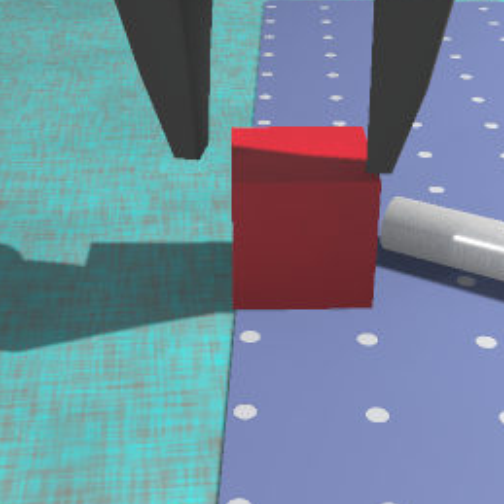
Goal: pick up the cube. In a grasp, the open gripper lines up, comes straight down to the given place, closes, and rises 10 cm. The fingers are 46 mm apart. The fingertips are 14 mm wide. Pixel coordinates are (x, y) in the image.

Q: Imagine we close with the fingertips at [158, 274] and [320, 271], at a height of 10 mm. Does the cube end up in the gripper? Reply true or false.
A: false
